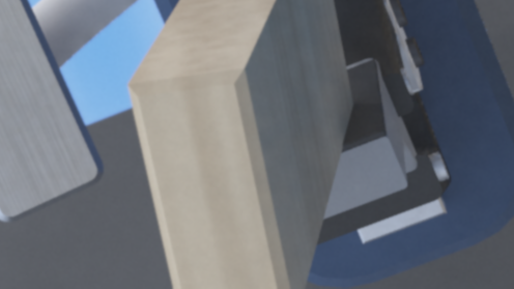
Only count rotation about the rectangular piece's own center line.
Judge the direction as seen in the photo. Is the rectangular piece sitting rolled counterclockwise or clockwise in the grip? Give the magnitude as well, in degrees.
Clockwise, 12°
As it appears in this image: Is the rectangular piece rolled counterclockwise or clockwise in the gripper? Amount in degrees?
Clockwise, 12°
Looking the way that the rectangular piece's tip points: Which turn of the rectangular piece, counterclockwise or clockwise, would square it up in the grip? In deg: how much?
Clockwise, 12°
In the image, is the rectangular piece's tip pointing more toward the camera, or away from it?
Toward
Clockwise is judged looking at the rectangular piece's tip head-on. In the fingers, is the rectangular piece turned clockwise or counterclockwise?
Clockwise
